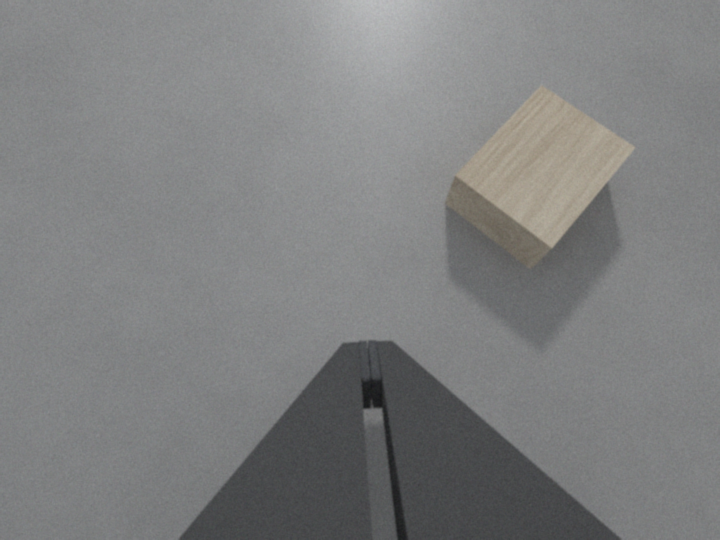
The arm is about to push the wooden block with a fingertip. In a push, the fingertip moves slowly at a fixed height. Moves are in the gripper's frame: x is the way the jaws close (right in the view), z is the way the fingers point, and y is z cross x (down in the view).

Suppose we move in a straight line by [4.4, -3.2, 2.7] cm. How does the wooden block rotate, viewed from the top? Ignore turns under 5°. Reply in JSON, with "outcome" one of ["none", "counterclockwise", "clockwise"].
{"outcome": "none"}

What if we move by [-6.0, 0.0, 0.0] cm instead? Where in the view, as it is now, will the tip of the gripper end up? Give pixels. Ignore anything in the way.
[146, 363]
